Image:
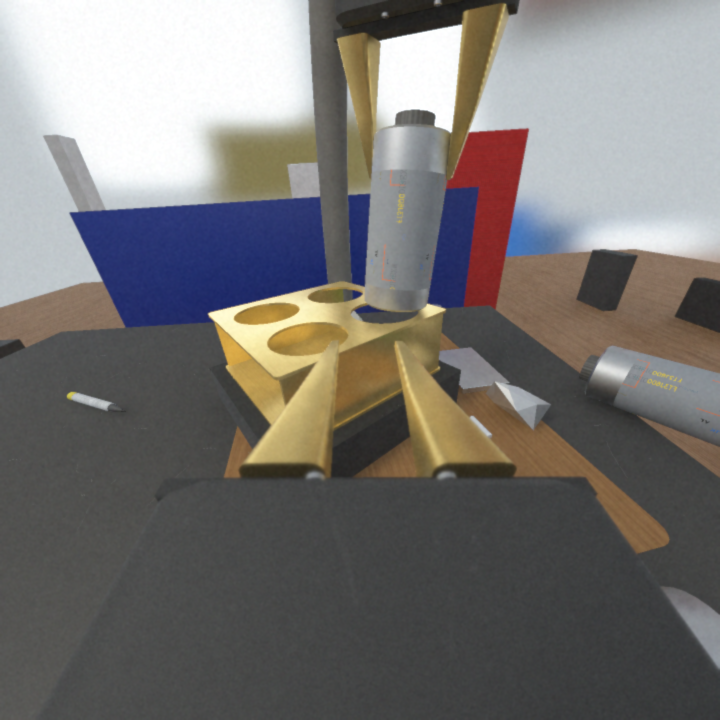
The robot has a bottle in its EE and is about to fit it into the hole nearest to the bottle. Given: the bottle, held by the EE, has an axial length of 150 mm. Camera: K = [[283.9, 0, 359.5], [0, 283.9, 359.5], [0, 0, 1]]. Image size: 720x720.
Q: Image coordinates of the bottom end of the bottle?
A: (395, 303)
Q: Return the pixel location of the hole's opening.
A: (384, 310)
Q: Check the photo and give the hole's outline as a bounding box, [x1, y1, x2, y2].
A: [350, 300, 418, 323]
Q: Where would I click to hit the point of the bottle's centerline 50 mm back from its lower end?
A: (400, 251)
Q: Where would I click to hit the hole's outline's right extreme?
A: (418, 310)
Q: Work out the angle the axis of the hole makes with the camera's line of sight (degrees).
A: 70°
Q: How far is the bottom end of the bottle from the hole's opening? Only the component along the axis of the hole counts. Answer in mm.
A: 7.2 mm
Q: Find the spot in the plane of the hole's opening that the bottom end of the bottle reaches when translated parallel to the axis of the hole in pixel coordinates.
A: (395, 310)
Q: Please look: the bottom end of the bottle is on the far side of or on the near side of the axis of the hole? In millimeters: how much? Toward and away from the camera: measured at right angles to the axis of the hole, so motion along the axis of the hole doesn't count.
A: Unclear from this view: probably between 1.0 mm to the near side and 12.0 mm to the far side. I'd look again from closer, or from another side.
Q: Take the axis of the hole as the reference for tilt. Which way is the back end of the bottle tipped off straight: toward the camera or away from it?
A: The back end is tipped away from the camera.
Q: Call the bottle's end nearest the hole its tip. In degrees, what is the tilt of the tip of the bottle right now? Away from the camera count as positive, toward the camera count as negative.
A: -3°
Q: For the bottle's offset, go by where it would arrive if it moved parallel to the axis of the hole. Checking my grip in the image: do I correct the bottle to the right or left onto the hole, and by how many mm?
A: Left, 11.2 mm
